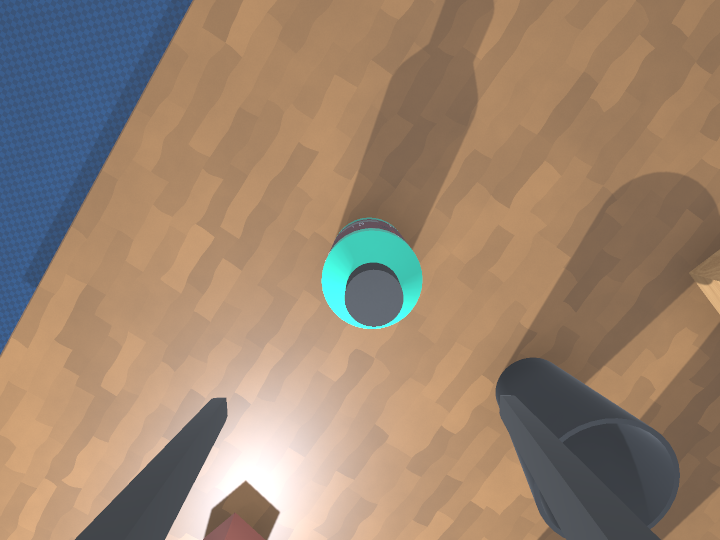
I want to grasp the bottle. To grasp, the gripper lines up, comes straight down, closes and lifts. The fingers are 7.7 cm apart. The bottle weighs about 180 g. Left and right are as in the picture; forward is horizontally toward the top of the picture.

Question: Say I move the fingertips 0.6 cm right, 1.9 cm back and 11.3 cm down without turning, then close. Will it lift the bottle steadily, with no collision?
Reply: No.

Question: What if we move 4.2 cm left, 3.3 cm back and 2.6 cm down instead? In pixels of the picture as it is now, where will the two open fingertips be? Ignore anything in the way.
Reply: [136, 454] and [352, 453]

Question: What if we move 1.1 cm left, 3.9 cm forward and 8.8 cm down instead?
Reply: [254, 234] and [421, 232]

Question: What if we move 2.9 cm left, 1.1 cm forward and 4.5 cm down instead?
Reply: [183, 320] and [387, 318]

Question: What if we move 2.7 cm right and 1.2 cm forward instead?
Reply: [321, 365] and [600, 362]

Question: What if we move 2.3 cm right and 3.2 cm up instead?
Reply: [290, 481] and [654, 479]

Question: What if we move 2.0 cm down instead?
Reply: [245, 376] and [480, 374]

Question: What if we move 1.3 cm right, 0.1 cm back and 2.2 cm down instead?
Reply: [285, 375] and [517, 373]
